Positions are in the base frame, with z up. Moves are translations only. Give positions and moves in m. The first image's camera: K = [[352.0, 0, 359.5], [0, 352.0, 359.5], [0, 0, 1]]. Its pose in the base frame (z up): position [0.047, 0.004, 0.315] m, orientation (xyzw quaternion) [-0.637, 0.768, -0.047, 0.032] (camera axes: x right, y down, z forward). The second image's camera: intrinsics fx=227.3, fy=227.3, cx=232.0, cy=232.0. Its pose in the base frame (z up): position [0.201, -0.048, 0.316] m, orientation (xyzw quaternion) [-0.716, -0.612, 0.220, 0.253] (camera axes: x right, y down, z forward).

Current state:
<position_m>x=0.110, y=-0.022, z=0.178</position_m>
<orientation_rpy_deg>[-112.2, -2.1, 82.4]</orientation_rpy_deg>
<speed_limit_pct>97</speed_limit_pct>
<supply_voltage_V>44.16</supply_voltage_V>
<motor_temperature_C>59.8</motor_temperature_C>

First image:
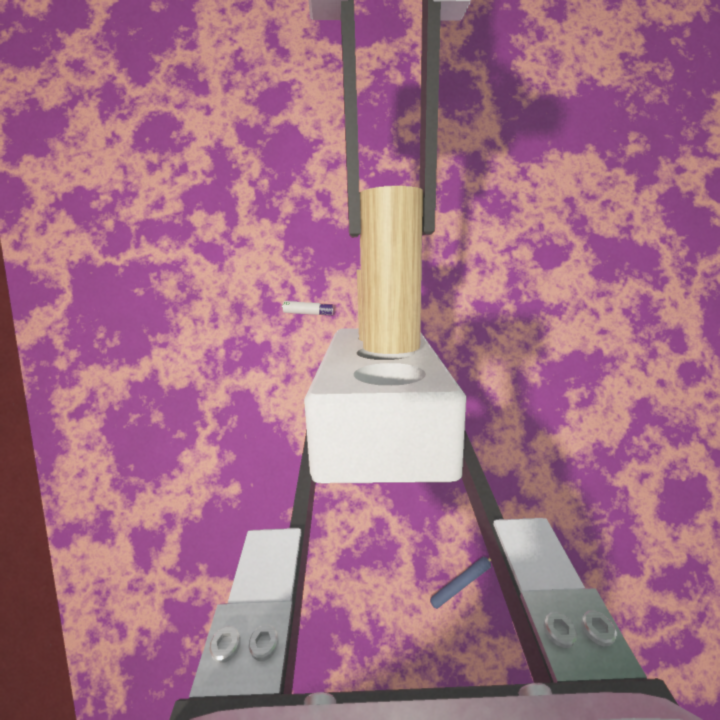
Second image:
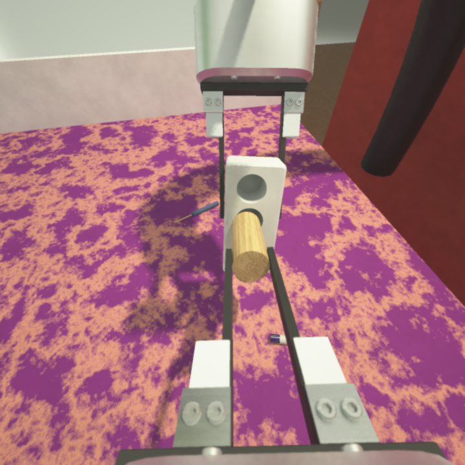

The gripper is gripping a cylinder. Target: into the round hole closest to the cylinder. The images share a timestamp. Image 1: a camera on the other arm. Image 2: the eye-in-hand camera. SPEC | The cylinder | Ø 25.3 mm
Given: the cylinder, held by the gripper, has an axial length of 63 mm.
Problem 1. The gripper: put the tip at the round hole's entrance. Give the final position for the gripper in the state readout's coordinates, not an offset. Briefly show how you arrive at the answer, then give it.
Now at x=0.110, y=-0.022, z=0.178
Move by x=-0.002, y=0.003, z=0.002
x: 0.110 - 0.002 = 0.108
y: -0.022 + 0.003 = -0.019
z: 0.178 + 0.002 = 0.180
Answer: x=0.108, y=-0.019, z=0.180
